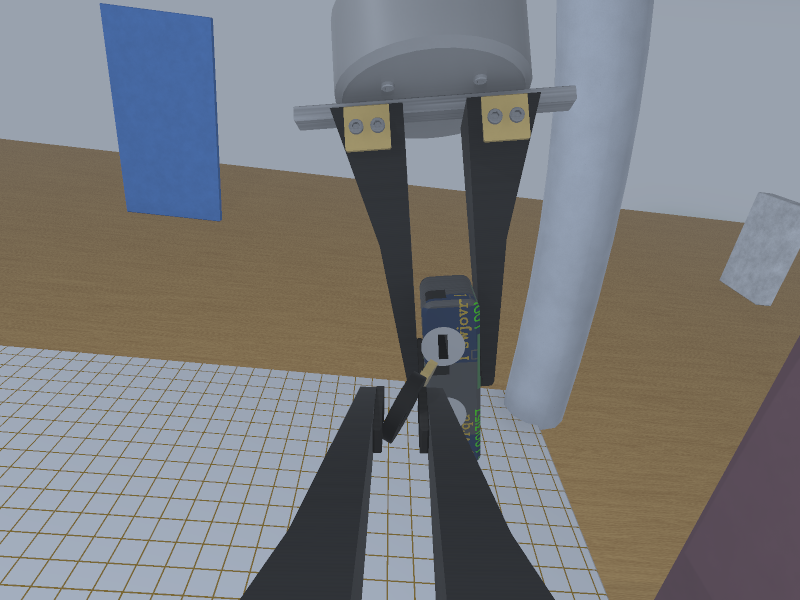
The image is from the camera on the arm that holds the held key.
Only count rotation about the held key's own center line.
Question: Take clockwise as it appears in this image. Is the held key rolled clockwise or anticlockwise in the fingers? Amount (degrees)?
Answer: 24° clockwise

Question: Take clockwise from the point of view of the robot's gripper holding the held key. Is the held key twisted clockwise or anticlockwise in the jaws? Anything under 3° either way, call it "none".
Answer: clockwise

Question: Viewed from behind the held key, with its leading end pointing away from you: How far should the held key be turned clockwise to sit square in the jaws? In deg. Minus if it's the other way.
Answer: -24

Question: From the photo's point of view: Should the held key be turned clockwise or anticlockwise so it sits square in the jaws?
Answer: anticlockwise
